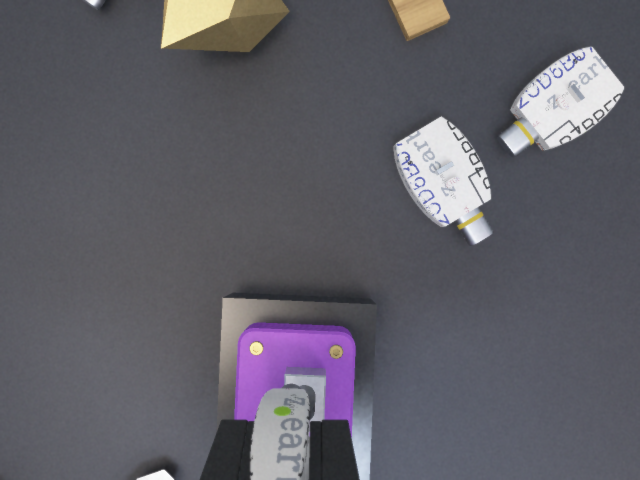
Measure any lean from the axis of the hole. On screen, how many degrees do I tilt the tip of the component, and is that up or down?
18°, down
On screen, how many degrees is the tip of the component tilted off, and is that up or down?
18°, up
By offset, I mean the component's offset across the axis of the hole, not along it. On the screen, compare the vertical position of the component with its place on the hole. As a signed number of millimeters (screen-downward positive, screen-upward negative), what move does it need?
+6.0 mm
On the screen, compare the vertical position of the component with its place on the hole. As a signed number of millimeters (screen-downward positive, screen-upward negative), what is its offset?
-6.0 mm
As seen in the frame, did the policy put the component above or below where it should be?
Above
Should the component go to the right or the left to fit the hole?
It should go to the right.
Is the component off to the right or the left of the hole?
It's off to the left.
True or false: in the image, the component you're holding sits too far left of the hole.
True
